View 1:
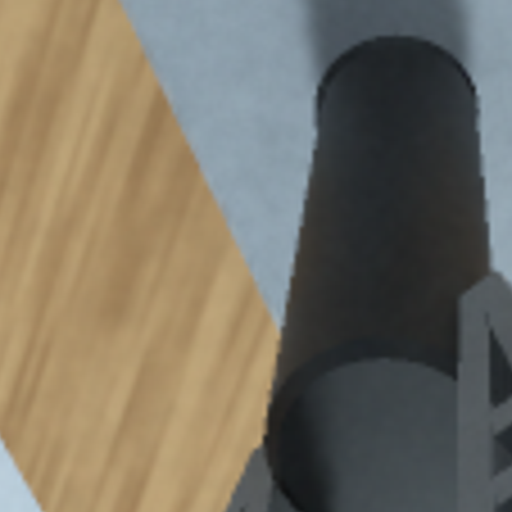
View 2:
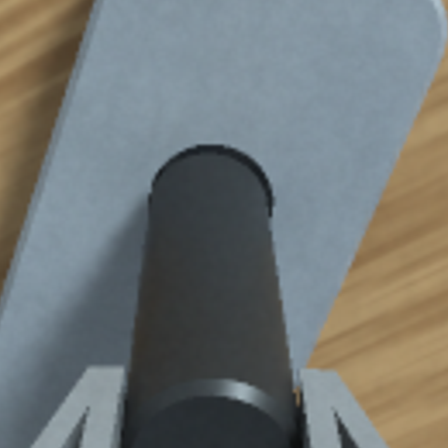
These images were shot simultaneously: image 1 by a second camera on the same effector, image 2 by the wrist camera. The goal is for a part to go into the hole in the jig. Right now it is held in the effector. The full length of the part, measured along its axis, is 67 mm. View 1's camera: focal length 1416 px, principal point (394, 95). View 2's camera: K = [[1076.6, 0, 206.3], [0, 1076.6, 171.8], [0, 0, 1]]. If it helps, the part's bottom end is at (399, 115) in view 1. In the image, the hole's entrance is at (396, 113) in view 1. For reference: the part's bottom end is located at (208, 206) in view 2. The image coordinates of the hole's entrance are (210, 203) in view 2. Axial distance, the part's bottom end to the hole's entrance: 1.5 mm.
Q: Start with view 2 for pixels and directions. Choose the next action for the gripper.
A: It's lined up and straight, so slide it straight in.
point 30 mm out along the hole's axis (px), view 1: (393, 224)
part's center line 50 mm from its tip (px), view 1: (390, 334)
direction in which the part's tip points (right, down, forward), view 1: [0.02, -0.36, 0.93]
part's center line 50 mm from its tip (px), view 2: (210, 375)
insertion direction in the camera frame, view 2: [0.00, -0.35, 0.94]
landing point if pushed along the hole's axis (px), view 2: (208, 203)
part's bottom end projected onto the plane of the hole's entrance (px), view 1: (399, 111)
